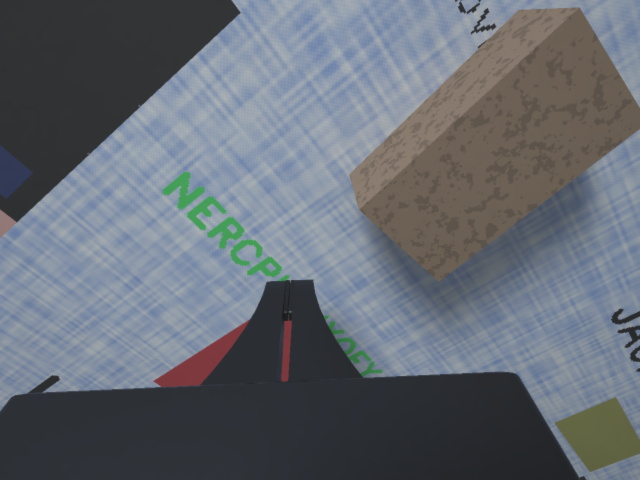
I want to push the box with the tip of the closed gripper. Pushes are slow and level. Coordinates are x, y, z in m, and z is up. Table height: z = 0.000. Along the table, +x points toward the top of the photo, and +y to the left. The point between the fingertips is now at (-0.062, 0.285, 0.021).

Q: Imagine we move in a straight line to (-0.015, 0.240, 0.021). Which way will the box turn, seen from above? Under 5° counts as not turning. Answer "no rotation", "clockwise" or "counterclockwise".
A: clockwise

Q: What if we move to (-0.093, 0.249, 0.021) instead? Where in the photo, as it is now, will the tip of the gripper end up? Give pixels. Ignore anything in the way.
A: (381, 344)

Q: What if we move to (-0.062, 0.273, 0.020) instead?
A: (323, 281)
